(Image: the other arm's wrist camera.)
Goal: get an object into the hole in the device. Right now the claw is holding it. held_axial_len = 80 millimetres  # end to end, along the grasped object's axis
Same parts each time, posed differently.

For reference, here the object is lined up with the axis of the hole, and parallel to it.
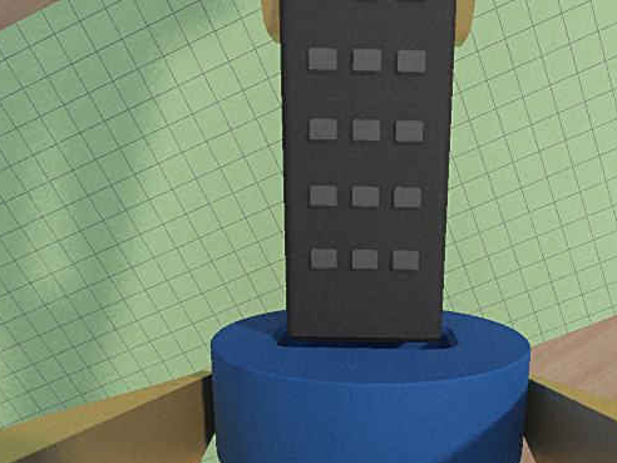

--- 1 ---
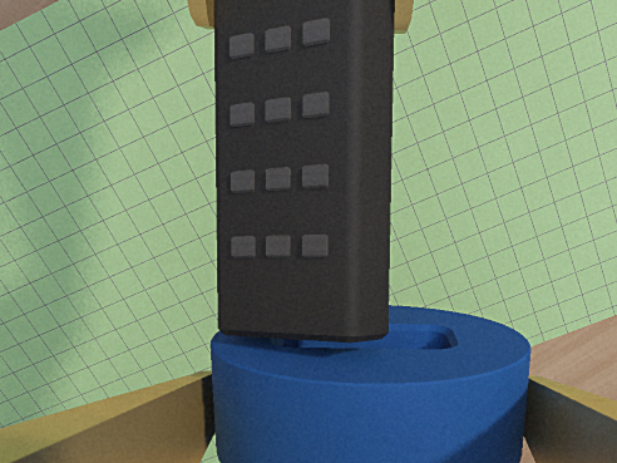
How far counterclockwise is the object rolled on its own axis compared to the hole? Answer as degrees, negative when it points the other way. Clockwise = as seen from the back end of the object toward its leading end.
-28

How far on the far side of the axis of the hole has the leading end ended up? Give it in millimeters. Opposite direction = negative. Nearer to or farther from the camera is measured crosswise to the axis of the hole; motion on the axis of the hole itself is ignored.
-12.0

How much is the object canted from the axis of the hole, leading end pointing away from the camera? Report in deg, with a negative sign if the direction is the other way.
-10

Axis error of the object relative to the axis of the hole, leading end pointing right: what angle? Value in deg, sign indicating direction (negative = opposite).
-1

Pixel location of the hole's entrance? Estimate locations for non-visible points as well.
(364, 334)

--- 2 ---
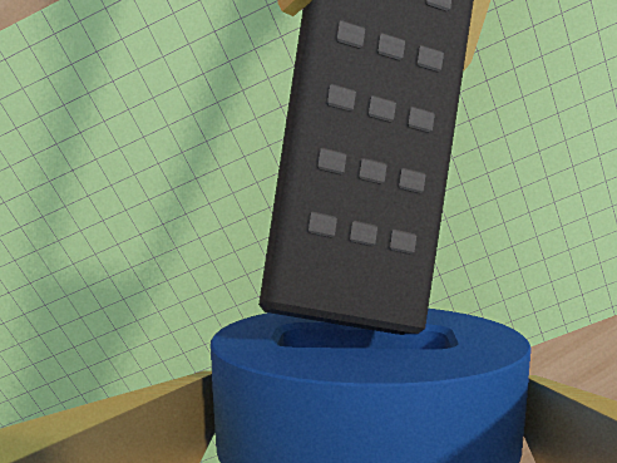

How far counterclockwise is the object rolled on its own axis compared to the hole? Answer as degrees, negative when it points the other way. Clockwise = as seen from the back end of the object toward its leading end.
15

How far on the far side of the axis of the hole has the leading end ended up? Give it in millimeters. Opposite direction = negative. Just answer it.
-8.6

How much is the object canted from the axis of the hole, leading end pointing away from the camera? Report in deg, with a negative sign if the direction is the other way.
-17

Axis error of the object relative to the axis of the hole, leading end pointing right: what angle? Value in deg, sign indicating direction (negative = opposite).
-8

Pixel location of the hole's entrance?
(364, 334)

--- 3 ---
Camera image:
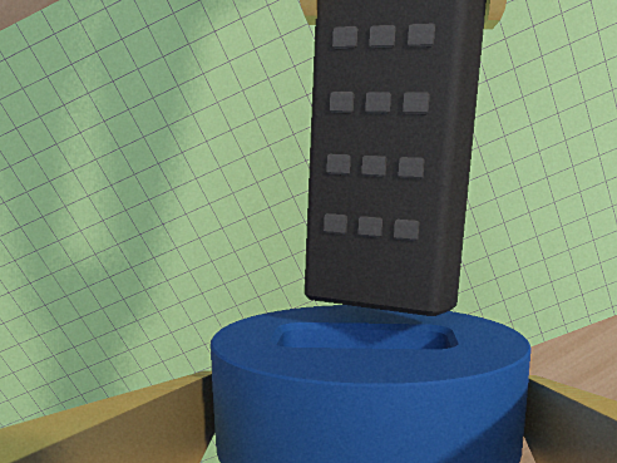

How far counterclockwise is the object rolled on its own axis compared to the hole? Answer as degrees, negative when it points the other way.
-24

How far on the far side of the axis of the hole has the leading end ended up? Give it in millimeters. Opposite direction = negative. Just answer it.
6.0

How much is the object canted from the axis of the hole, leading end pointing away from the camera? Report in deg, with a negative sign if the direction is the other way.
-3

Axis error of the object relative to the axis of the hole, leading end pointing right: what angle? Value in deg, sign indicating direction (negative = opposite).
-3

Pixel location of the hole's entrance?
(364, 334)

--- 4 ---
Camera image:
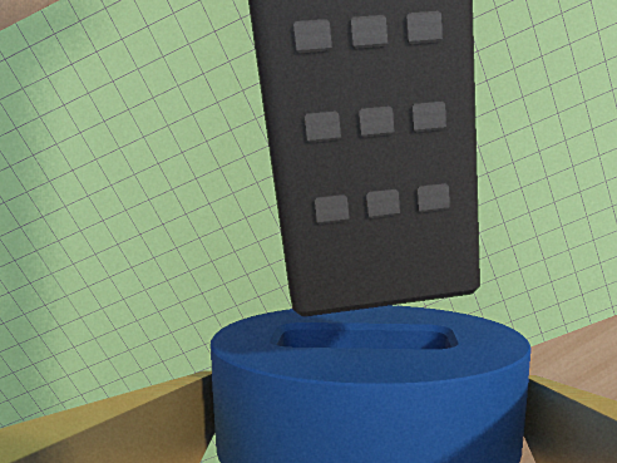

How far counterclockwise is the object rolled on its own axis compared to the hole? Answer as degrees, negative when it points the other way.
9

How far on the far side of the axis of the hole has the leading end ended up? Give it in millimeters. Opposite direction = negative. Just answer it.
-24.0

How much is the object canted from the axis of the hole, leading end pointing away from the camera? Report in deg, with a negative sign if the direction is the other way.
6

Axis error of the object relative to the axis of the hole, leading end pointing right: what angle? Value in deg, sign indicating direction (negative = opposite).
6

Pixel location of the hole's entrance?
(364, 334)

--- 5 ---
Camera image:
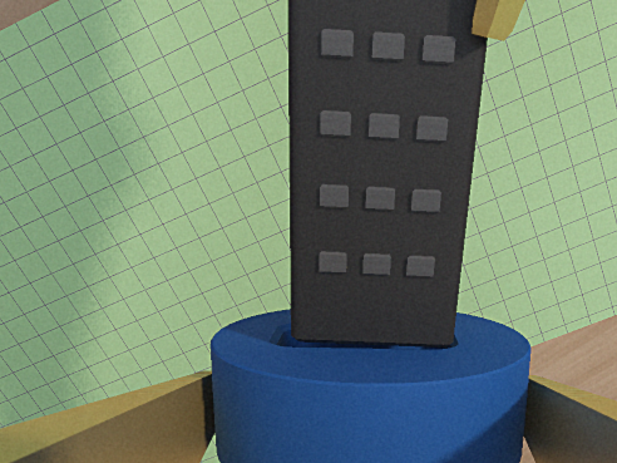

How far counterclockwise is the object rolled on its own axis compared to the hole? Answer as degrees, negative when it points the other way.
1

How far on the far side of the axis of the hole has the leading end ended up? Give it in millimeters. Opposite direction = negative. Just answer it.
-6.8

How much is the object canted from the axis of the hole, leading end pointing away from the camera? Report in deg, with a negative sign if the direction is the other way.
10

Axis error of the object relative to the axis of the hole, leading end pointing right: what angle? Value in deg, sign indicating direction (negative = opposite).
-2

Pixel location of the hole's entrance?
(364, 334)

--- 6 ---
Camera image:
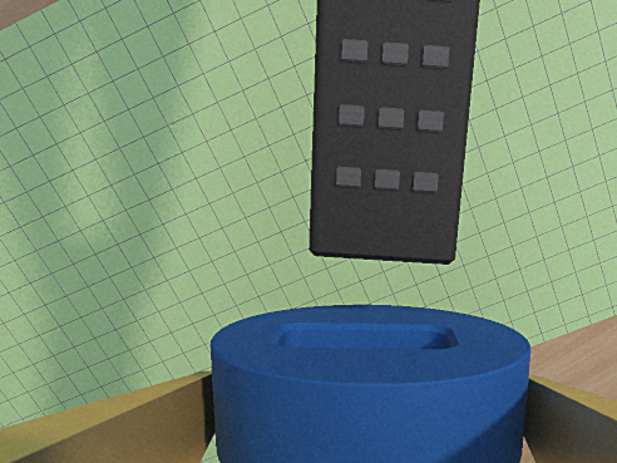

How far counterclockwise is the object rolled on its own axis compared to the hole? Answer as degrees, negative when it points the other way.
0

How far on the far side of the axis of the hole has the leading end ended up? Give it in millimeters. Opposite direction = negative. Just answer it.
12.1

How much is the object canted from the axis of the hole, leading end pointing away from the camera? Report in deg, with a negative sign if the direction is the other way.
0

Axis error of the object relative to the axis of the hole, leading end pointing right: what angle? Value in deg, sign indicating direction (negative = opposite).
-3

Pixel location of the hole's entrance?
(364, 334)

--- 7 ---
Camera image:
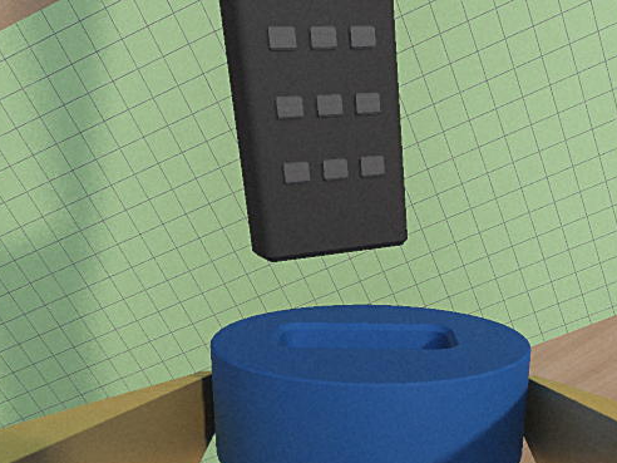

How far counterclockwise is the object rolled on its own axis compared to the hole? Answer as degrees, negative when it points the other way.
22

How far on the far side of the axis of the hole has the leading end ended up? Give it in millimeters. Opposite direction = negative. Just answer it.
7.8

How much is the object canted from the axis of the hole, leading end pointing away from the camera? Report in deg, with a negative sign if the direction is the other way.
1

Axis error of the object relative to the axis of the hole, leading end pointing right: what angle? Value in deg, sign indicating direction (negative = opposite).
5

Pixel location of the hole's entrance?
(364, 334)
